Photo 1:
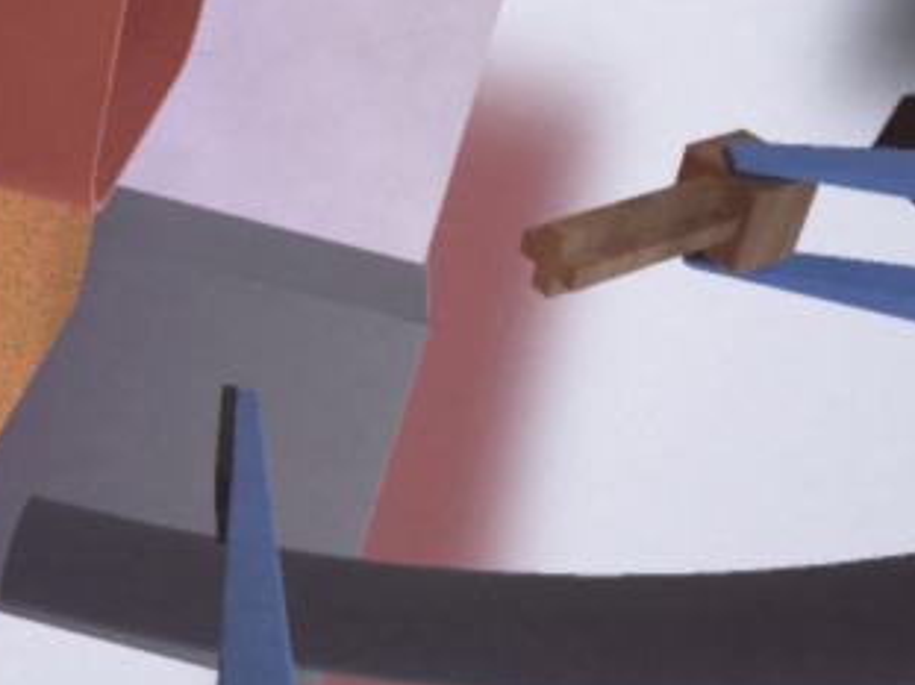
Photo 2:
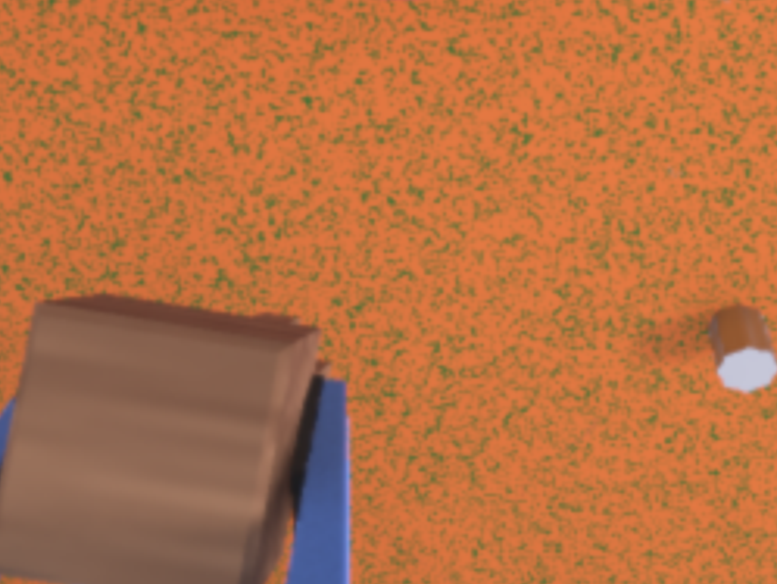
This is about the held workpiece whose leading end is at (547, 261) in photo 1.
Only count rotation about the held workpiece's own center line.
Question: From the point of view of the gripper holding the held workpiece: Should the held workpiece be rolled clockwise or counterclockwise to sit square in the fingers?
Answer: Counterclockwise
